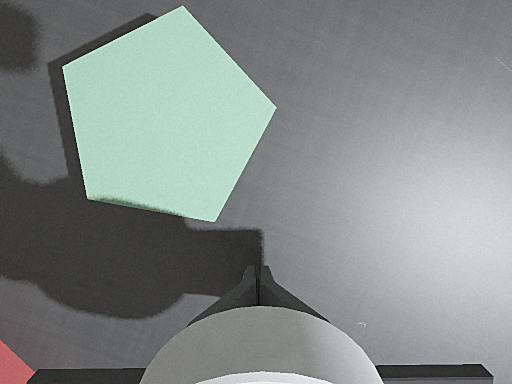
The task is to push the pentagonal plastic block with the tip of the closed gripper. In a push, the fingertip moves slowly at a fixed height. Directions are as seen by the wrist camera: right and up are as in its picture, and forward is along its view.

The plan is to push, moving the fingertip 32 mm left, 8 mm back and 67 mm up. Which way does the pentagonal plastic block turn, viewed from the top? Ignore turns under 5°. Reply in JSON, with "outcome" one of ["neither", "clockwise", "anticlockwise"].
{"outcome": "neither"}

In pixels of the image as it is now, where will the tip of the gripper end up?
[188, 149]

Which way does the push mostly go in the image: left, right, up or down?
up

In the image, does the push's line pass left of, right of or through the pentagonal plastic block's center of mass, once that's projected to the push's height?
Through it
